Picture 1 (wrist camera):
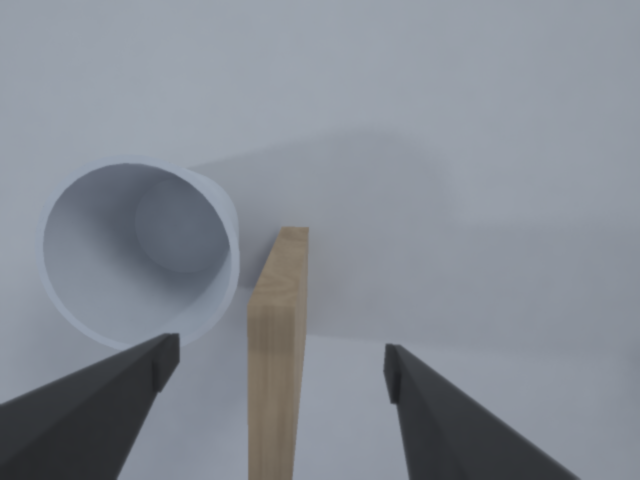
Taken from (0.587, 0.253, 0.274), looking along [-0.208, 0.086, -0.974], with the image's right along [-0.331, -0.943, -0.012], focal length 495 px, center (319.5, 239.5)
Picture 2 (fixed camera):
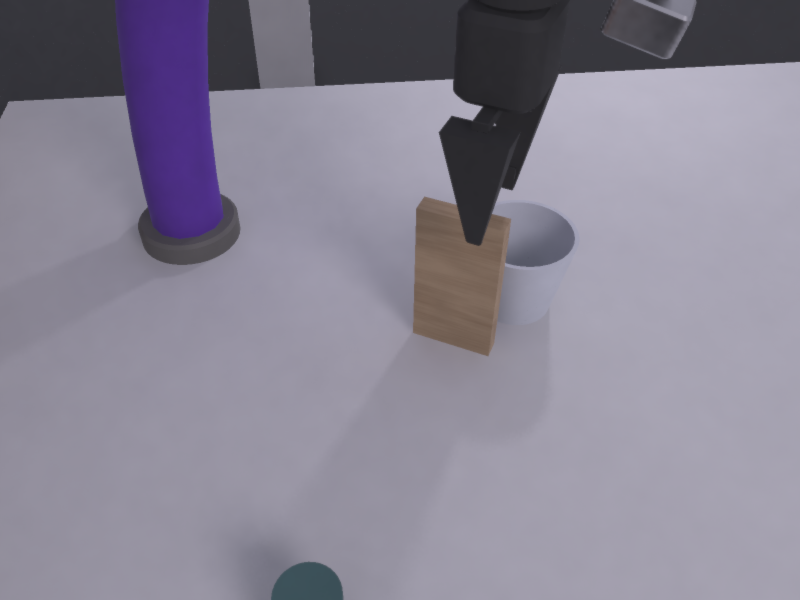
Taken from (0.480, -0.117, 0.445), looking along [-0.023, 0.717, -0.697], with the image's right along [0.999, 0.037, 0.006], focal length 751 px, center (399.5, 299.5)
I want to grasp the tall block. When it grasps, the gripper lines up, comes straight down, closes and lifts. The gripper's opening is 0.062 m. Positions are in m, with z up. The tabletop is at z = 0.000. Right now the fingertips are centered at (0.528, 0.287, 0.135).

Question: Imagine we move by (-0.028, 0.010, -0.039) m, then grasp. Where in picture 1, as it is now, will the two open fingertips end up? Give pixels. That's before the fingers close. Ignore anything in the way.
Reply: (214, 375) and (371, 382)

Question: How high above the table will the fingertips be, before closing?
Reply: 0.097 m

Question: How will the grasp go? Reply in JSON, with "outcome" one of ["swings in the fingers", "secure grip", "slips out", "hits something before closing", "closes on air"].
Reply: {"outcome": "secure grip"}

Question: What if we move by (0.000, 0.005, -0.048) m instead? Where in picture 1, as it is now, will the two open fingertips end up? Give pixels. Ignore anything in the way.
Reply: (203, 299) and (358, 306)

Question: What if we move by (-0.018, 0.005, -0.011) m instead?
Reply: (196, 386) and (381, 395)

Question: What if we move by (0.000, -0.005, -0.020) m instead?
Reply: (209, 317) and (390, 326)
